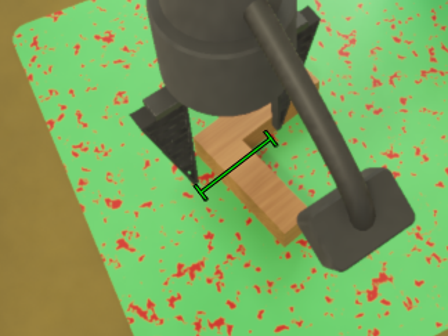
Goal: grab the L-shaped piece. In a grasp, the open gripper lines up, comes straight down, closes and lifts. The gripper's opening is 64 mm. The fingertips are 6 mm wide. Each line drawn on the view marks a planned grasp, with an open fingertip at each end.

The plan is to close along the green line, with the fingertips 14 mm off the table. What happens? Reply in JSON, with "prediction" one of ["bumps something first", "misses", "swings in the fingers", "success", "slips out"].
{"prediction": "success"}
